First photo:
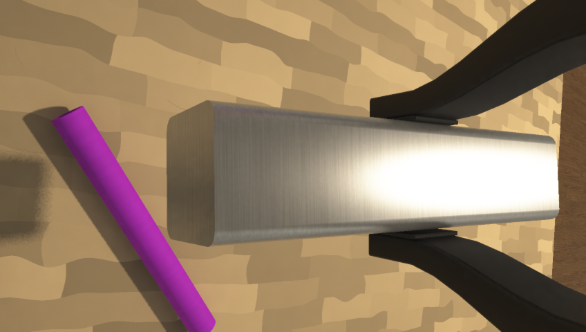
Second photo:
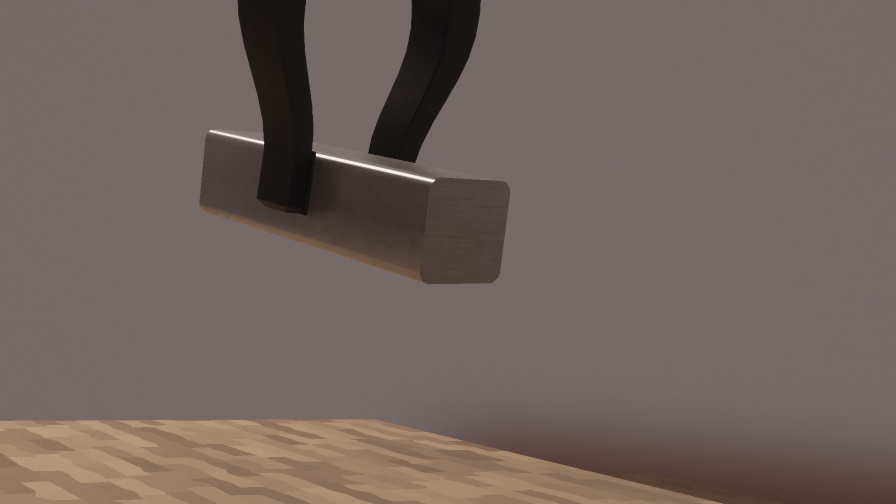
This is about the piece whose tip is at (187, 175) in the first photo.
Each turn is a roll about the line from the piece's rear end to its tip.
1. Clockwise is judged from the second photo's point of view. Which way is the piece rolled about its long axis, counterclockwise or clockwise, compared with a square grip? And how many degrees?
Counterclockwise, 3 degrees
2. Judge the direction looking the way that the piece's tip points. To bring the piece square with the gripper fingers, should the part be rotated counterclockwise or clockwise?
Counterclockwise
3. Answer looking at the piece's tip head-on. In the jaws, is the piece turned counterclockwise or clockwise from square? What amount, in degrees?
Counterclockwise, 3 degrees
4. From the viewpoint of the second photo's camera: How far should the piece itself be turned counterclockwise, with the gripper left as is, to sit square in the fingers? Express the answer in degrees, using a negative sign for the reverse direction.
-3
